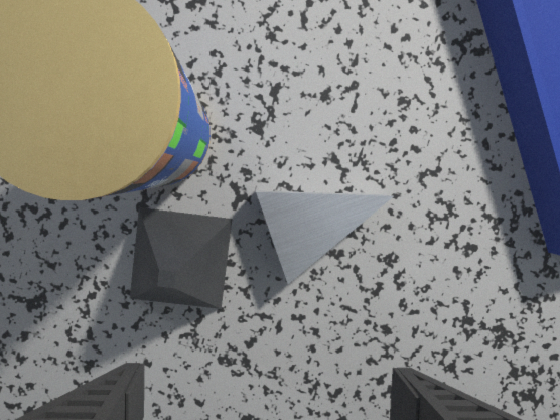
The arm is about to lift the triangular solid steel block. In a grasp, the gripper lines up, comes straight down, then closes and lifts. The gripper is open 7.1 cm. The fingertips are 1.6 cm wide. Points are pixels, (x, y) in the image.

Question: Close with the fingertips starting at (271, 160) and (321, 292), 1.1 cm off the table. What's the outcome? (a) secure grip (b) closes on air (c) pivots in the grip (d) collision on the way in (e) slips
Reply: a
